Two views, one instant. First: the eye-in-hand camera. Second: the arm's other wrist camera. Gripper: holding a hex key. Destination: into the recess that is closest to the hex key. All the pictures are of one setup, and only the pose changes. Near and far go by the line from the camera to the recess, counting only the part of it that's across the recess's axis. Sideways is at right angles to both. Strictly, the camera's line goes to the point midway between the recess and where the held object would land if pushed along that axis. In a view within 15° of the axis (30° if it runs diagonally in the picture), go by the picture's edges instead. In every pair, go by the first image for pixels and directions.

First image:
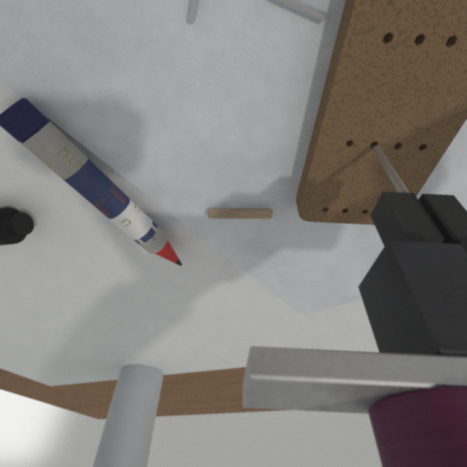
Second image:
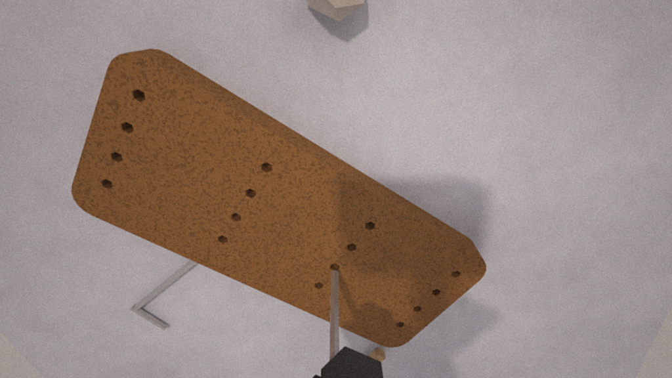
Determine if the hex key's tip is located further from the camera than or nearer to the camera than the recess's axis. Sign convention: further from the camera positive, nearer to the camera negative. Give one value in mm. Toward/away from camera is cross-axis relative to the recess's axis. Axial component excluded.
0
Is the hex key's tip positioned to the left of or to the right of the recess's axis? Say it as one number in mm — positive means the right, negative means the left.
0
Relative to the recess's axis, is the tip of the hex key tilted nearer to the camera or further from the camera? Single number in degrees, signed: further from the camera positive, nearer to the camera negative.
0
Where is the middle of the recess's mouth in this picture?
(374, 145)
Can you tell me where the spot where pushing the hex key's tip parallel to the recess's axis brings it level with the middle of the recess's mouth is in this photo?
(374, 145)
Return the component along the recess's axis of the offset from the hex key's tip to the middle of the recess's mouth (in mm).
3

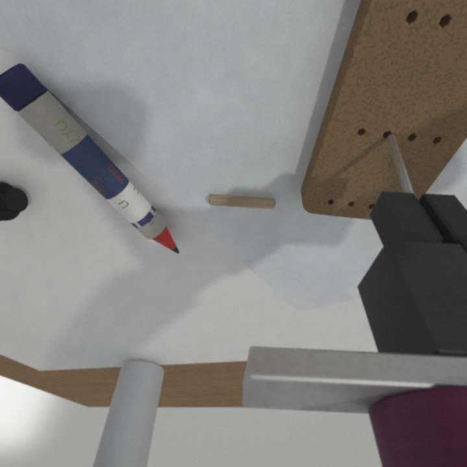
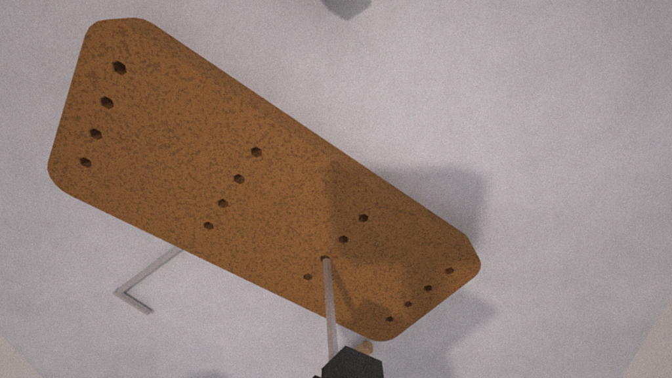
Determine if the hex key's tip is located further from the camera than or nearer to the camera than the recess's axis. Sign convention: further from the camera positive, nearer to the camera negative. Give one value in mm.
1
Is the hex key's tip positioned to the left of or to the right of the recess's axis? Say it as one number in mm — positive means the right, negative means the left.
1
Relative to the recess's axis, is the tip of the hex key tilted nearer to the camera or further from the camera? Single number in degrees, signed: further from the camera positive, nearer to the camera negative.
-3
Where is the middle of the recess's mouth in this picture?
(386, 135)
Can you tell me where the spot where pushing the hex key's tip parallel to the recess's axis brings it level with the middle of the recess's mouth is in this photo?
(389, 135)
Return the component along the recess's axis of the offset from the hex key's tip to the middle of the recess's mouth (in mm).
2
